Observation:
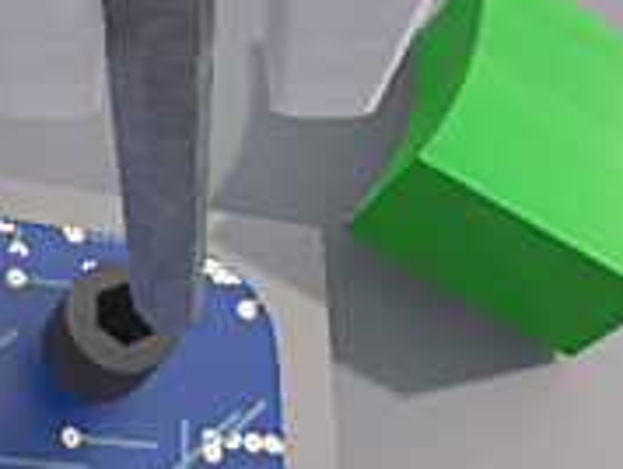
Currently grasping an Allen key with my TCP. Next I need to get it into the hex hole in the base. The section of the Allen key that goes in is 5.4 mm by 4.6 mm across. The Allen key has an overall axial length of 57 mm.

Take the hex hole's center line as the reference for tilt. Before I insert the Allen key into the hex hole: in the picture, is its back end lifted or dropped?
Dropped

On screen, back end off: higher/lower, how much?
Lower, 6°

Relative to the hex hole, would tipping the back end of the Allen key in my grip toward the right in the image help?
Yes

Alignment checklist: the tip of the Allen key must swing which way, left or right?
left

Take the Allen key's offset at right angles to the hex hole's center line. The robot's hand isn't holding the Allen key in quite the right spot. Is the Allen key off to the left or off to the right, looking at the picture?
It's off to the right.

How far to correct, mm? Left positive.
1 mm

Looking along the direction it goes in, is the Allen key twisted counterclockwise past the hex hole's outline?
No.

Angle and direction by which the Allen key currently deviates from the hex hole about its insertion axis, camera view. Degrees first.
17° clockwise

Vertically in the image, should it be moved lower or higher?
Higher

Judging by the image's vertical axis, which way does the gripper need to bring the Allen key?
Up
